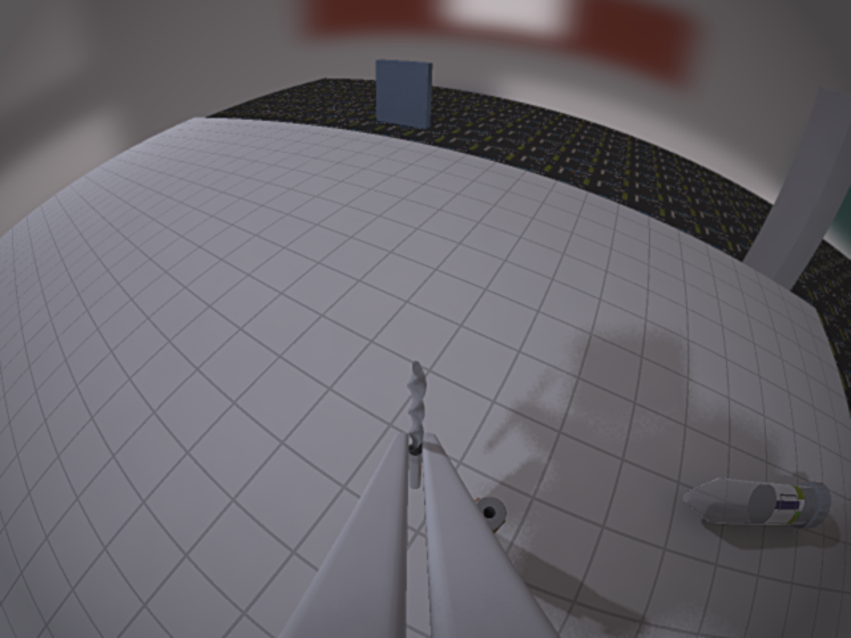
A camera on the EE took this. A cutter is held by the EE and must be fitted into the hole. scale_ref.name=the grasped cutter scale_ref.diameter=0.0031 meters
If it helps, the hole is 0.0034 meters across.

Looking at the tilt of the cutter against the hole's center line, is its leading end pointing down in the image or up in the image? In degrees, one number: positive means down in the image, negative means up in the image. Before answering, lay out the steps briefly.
Leading end at (414, 484)
30 mm back along its center line: (415, 429)
If it were straight, that would be at (417, 439)
The difference has a component of 9.6 px up in the image
At about 4.87 px/mm, that's 9.6 / 4.87 = 2.0 mm
Its rear end leans asin(2.0 / 30) = 4° that way, so its leading end points down in the image
Final answer: 4
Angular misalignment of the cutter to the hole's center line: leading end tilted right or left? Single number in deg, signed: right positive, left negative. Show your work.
Leading end at (414, 484)
30 mm back along its center line: (415, 429)
If it were straight, that would be at (417, 439)
The difference has a component of 1.7 px left
At about 5.45 px/mm, that's 1.7 / 5.45 = 0.3 mm
Its rear end leans asin(0.3 / 30) = 1° that way, so its leading end points right
Final answer: 1
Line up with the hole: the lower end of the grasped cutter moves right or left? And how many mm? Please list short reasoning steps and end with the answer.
Leading end at (414, 484), hole at (489, 512)
Gap along the axis ≈ 3.3 mm
Pushed straight in, it lands at (414, 487)
Its miss has a component of 74.0 px left
Scale that way ≈ 3.82 px/mm
Offset = 74.0 / 3.82 = 19.4 mm
Final answer: 19.4 mm right
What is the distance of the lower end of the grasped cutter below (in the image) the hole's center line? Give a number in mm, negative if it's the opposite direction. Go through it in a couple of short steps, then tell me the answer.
Leading end at (414, 484), hole at (489, 512)
Gap along the axis ≈ 3.3 mm
Pushed straight in, it lands at (414, 487)
Its miss has a component of 26.8 px up in the image
Scale that way ≈ 3.56 px/mm
Offset = 26.8 / 3.56 = 7.5 mm
Final answer: -7.5
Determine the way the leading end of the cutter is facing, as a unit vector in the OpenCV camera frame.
[-0.02, 0.74, 0.67]
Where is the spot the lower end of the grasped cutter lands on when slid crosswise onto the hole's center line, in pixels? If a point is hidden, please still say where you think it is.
(492, 509)
